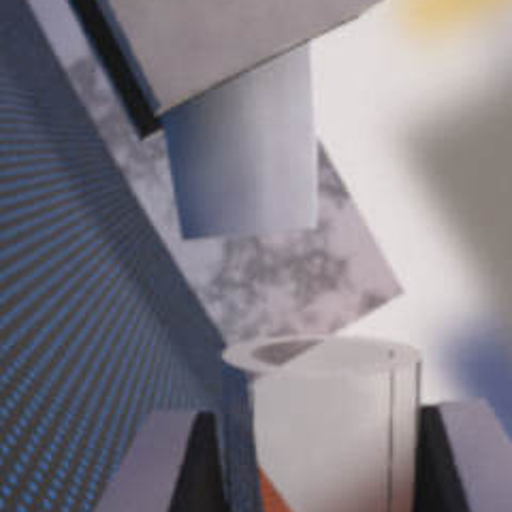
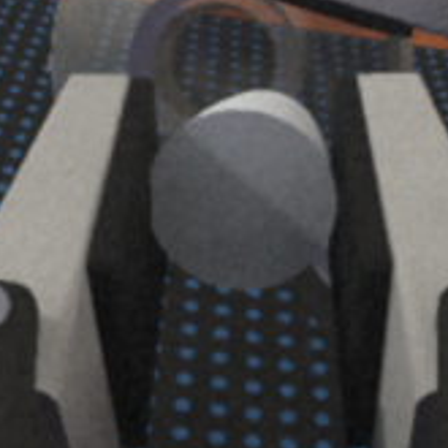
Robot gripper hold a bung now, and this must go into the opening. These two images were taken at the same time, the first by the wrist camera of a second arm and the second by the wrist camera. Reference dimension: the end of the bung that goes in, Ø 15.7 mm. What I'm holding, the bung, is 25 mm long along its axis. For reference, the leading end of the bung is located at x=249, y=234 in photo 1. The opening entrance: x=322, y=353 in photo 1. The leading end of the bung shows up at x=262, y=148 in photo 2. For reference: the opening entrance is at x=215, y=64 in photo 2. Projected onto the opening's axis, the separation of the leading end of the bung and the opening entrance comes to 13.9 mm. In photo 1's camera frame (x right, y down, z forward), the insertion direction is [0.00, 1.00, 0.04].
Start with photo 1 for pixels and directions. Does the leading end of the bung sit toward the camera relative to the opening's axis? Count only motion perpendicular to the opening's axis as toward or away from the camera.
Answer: yes
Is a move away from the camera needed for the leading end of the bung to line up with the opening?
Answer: yes
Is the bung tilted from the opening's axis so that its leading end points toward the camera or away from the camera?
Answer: toward
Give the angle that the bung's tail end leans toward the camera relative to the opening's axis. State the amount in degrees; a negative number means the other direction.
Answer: -3
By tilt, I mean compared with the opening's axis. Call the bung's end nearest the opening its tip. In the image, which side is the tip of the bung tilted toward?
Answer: Right
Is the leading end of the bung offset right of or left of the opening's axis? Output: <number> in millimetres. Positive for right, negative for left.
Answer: -8
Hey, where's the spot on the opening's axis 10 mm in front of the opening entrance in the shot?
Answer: x=321, y=266
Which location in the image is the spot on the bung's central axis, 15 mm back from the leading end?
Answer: x=237, y=89
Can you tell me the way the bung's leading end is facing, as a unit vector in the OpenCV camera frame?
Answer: [0.10, 1.00, -0.01]
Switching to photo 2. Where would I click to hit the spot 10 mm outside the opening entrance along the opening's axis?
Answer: x=210, y=66
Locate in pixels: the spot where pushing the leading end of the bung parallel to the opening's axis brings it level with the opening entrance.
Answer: x=262, y=136
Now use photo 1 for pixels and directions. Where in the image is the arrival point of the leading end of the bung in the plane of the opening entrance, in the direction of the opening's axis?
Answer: x=251, y=370
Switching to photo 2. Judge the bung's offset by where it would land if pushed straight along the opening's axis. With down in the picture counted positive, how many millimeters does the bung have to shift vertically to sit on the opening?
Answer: -10 mm
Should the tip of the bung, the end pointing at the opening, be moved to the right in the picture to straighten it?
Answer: No
